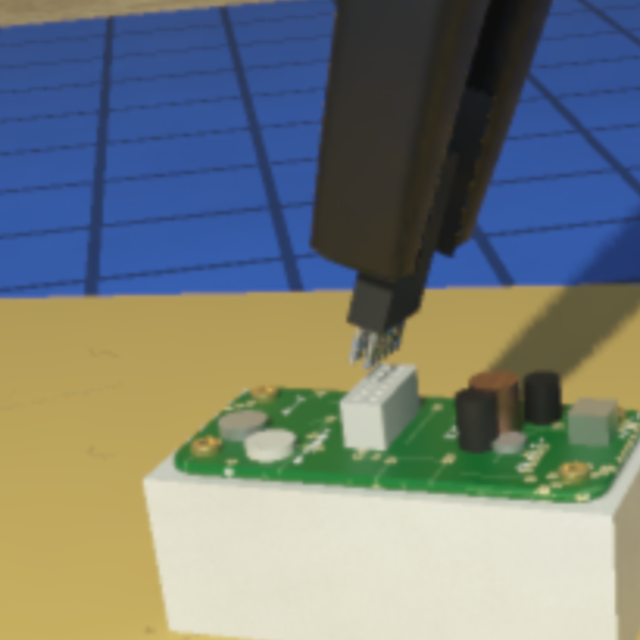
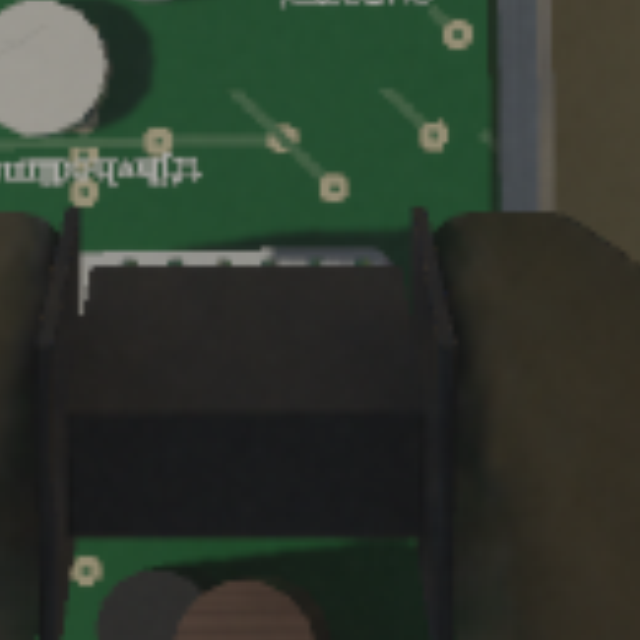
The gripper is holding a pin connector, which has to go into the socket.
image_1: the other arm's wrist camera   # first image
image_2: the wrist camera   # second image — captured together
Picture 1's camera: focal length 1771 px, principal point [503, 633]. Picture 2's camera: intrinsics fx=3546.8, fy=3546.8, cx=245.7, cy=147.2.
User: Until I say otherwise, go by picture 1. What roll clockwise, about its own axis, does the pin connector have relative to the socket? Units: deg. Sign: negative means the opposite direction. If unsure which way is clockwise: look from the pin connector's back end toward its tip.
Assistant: +2
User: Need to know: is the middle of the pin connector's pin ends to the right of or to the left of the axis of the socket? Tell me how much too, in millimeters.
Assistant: left, 0.4 mm
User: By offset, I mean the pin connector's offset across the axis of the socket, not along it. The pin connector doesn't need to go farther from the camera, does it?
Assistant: No, it doesn't.
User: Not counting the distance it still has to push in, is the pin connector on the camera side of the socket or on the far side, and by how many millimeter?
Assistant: On the far side, 1.8 mm.
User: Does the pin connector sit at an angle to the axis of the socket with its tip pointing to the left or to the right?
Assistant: left
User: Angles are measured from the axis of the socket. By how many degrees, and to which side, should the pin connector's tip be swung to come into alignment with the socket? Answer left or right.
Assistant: 18 degrees, right
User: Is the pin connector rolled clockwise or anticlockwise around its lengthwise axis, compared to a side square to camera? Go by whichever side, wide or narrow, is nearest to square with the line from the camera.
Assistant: clockwise
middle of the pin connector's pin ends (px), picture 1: [373, 356]
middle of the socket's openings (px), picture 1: [379, 384]
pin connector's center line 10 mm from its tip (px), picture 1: [388, 297]
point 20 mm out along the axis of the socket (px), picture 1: [366, 261]
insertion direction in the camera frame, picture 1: [0.06, 0.87, 0.49]
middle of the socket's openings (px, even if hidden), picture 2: [228, 311]
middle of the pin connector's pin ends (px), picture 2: [246, 289]
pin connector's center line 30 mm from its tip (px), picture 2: [246, 454]
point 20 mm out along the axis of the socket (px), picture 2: [178, 297]
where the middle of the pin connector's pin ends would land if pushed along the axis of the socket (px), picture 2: [254, 292]
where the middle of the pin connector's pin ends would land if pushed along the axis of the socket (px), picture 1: [376, 380]
